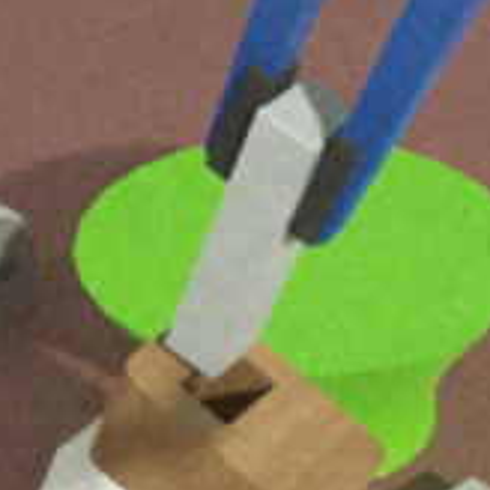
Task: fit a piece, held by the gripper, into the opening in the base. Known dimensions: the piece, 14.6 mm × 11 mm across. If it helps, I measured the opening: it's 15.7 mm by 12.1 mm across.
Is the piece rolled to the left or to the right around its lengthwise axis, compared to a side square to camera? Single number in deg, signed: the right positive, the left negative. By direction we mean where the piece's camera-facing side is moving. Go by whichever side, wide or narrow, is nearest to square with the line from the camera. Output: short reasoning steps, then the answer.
Across its leading end, its midline runs from (189, 327) to (232, 360)
Square to the camera, that would run from (186, 332) to (236, 355)
So it's rolled about 18° to the left
Answer: -18
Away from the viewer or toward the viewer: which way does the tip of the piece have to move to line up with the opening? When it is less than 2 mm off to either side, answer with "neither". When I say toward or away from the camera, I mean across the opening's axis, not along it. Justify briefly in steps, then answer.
Leading end at (211, 343), opening at (228, 384)
Gap along the axis ≈ 3.5 mm
Pushed straight in, it lands at (205, 355)
Its miss has a component of 15.3 px away from the viewer
Scale that way ≈ 3.95 px/mm
Offset = 15.3 / 3.95 = 3.9 mm
Answer: Toward
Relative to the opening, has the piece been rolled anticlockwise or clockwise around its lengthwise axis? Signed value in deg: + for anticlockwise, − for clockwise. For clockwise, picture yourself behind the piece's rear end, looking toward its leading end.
3
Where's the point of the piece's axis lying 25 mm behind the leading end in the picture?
(250, 252)
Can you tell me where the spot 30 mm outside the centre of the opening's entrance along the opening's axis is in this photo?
(282, 281)
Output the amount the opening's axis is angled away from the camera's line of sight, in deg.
42°
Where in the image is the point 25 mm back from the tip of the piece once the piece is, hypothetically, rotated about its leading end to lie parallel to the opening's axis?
(254, 256)
